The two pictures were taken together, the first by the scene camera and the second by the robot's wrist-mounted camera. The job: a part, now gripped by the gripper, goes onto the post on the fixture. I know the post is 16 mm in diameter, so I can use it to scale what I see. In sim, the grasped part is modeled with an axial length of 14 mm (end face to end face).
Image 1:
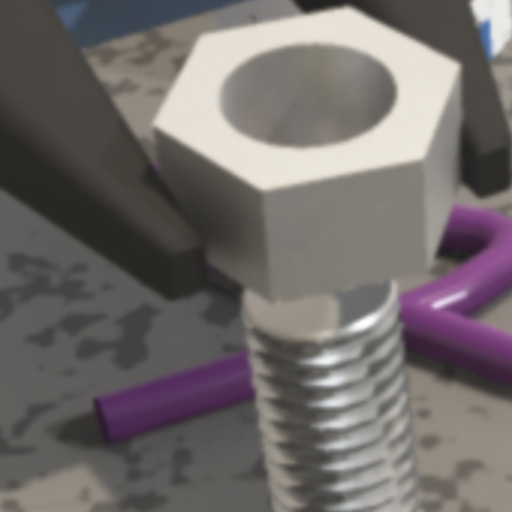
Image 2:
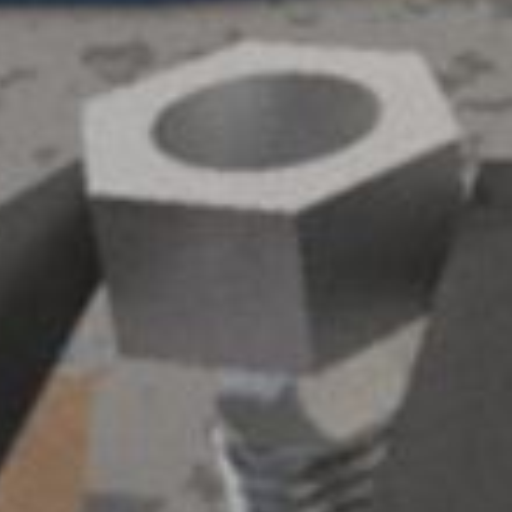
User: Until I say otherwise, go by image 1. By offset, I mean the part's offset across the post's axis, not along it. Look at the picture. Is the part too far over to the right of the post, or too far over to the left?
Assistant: right
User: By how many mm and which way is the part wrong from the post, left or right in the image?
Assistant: 0.7 mm right
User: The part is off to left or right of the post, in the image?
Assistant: Right
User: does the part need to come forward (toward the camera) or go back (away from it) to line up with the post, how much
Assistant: back, 0.9 mm
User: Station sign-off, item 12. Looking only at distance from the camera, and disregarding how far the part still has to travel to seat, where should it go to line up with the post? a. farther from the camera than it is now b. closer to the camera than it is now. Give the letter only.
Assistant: a
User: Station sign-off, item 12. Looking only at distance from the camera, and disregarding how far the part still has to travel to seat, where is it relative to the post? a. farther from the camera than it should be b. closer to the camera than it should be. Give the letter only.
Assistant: b
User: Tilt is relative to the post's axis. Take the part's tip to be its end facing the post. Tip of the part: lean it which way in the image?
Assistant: Right
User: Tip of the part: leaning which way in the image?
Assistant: Left
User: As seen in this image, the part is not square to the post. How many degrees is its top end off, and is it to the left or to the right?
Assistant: 2 degrees, to the right
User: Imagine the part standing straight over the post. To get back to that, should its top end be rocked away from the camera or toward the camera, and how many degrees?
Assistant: Away from the camera, 8 degrees.
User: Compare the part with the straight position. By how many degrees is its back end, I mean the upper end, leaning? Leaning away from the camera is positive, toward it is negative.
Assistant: -8°
